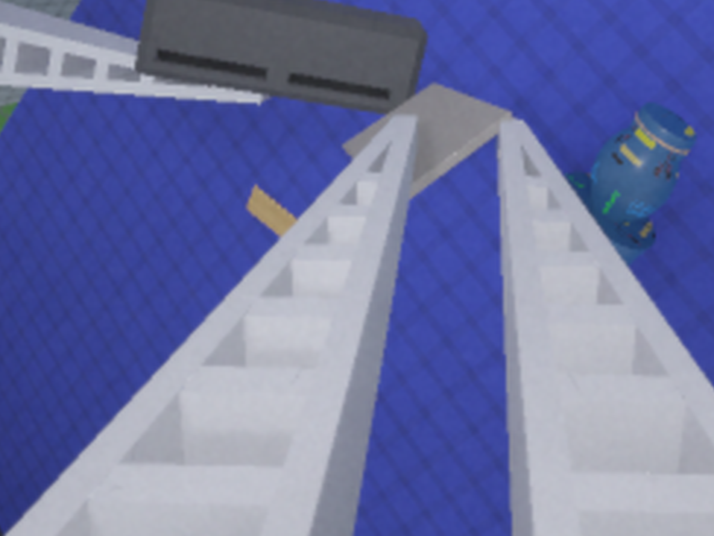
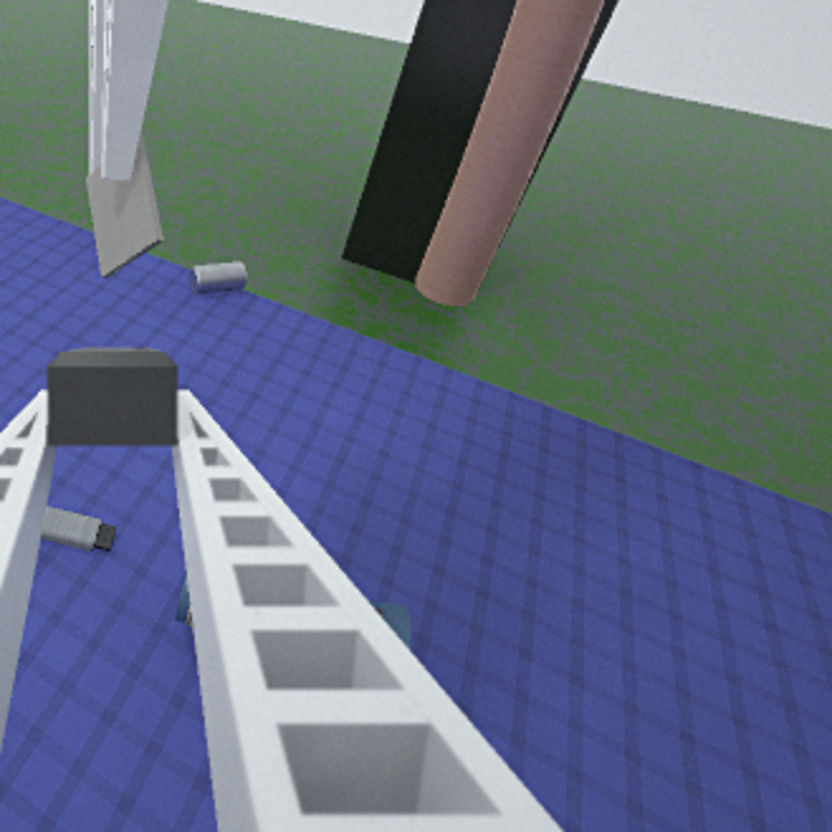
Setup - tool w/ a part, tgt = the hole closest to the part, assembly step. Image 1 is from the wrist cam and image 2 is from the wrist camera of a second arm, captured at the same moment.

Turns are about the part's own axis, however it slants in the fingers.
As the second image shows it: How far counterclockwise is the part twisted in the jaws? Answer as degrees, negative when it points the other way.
-29.4
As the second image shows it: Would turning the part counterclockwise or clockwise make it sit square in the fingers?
Counterclockwise
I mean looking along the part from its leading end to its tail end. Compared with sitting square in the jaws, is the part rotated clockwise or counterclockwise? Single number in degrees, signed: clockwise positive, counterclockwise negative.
29.4
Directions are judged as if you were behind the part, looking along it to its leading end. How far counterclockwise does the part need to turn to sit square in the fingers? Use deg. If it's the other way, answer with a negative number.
-29.4
